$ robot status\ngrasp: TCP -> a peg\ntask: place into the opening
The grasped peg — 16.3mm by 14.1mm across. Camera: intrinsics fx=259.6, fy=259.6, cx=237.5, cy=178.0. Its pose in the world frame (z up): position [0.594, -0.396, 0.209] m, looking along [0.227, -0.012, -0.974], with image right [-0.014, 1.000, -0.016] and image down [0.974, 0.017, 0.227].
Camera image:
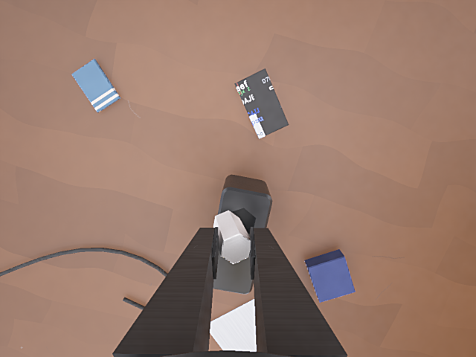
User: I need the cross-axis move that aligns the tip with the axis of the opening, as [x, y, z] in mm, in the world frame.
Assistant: [0.9, 8.4, 0.0]

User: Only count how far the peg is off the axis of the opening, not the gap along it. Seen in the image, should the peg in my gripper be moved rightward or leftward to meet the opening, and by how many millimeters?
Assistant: Rightward, 8.4 mm

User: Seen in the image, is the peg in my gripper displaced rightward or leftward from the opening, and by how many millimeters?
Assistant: Leftward, 8.4 mm

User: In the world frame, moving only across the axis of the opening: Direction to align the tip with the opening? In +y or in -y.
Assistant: +y

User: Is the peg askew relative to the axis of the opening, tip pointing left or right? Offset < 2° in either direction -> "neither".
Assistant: Left

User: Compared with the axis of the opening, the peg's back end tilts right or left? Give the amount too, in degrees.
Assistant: Right, 13°

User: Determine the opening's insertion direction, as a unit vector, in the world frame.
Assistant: [0.00, 0.00, -1.00]

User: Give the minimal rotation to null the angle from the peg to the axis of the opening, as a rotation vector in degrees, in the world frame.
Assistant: [13, -2, 0]

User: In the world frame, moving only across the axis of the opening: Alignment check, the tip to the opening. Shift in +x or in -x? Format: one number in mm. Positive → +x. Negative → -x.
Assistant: 0.9

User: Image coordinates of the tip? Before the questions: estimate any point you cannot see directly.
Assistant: [226, 223]

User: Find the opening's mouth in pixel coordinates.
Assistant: [240, 222]

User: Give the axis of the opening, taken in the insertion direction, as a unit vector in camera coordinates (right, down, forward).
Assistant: [0.02, -0.23, 0.97]

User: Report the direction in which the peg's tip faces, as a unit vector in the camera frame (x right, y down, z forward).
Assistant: [-0.21, -0.26, 0.94]

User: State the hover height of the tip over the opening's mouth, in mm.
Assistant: 3.0 mm

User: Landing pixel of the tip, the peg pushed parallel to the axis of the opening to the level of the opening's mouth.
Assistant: [226, 221]

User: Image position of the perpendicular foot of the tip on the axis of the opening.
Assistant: [240, 224]

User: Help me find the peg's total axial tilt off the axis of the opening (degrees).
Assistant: 13°
